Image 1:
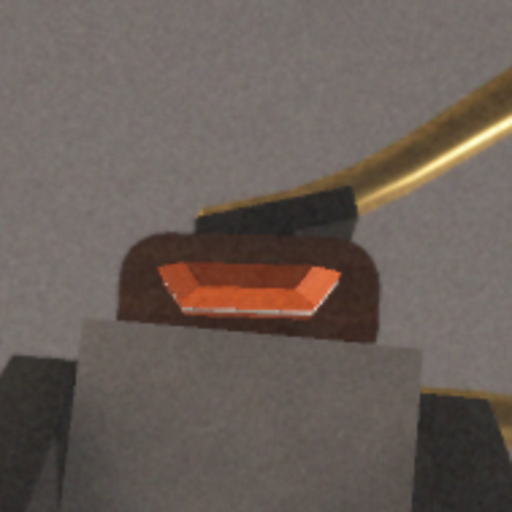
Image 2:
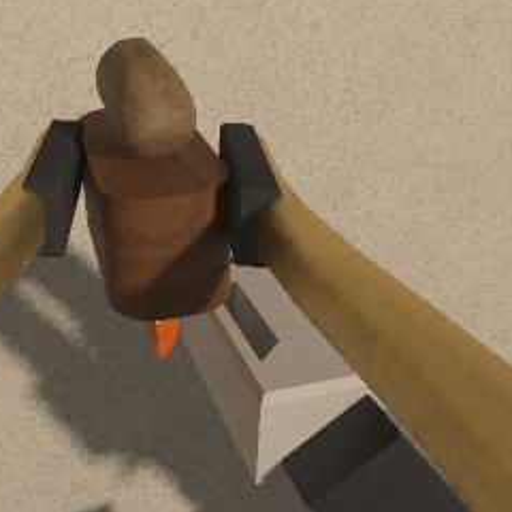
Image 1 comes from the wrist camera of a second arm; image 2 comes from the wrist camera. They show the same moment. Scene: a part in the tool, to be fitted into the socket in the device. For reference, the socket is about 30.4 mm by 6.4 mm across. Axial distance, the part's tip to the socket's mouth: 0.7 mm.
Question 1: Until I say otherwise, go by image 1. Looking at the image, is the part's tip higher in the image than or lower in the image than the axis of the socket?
Higher

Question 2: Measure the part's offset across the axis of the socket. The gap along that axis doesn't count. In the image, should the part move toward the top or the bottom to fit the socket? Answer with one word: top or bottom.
bottom

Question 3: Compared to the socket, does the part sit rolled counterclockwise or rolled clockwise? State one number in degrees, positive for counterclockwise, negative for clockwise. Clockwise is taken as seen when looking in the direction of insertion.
-3

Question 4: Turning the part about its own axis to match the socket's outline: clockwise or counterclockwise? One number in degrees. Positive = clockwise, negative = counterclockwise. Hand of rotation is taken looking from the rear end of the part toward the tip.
-3

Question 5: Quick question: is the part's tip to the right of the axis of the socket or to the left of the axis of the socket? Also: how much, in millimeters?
Right, 3.1 mm

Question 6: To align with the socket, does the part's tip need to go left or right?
Left

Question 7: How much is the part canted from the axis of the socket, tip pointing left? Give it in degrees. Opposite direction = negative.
0

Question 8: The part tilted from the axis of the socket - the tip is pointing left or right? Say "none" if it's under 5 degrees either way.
none

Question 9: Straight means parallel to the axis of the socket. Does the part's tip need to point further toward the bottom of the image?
No

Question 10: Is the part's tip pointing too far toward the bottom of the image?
Yes
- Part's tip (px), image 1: (248, 276)
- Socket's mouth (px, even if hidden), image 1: (228, 411)
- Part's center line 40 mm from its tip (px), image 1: (247, 321)
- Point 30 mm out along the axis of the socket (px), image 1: (229, 435)
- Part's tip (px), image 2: (155, 327)
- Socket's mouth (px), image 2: (242, 311)
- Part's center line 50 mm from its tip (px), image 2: (142, 113)
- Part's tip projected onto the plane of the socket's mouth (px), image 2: (155, 329)
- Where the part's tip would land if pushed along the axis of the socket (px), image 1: (248, 274)
